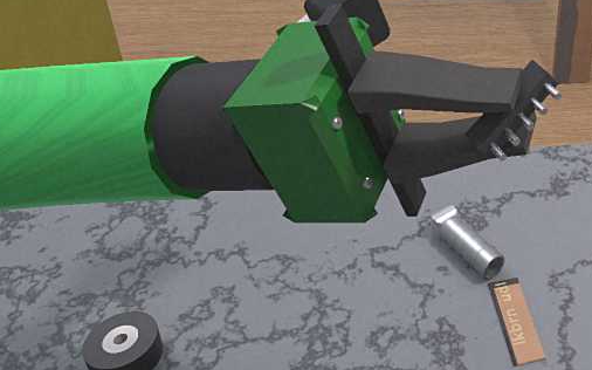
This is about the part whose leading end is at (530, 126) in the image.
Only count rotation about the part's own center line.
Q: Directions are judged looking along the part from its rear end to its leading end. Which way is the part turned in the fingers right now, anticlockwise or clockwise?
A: Clockwise
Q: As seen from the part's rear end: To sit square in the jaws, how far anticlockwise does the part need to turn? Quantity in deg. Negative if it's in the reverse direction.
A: 24
